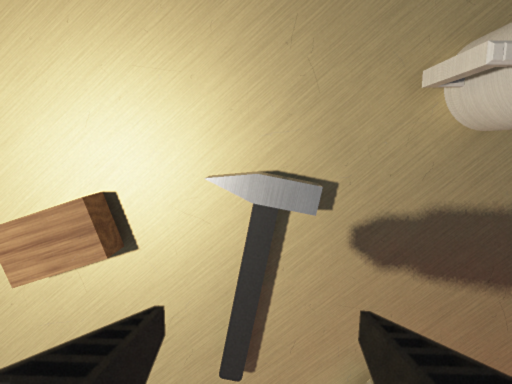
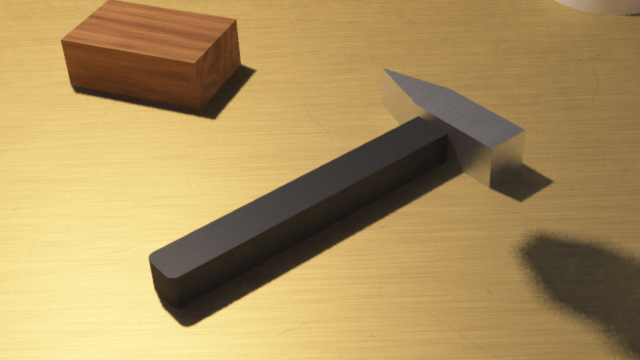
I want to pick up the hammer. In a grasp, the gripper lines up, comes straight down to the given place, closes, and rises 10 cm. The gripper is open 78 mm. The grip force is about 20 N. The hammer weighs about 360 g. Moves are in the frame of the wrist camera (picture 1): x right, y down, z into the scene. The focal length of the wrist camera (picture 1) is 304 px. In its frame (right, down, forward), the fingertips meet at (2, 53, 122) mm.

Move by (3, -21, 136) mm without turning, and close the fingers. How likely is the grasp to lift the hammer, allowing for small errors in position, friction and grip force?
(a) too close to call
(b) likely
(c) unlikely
b

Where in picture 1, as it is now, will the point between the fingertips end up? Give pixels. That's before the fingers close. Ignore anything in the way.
(261, 228)
